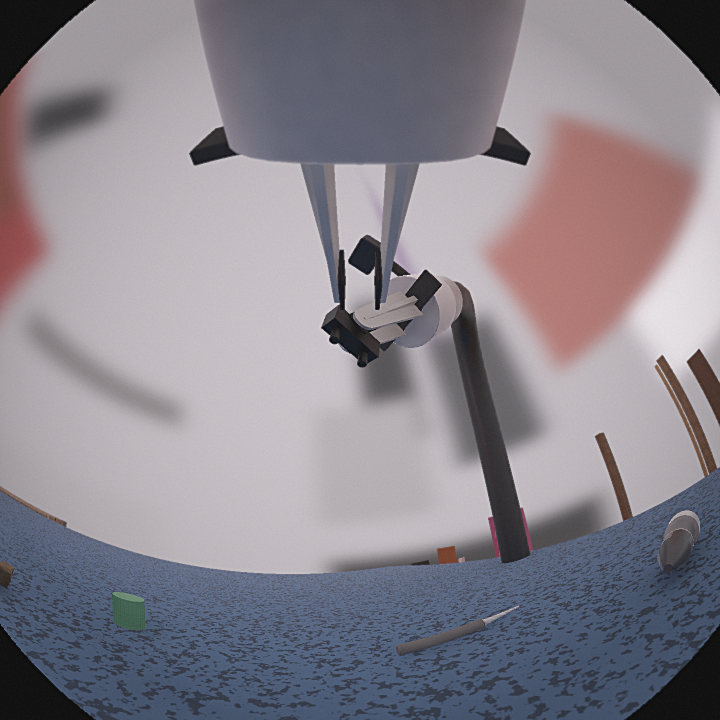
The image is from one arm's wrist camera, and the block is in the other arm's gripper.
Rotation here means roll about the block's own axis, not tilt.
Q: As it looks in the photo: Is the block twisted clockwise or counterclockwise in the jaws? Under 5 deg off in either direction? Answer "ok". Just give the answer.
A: clockwise

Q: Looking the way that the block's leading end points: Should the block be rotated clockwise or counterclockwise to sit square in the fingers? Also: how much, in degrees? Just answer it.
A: clockwise, 18 deg

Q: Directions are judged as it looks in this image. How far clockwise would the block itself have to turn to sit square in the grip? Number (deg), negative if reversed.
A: -18

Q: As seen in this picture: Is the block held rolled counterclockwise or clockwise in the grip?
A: clockwise
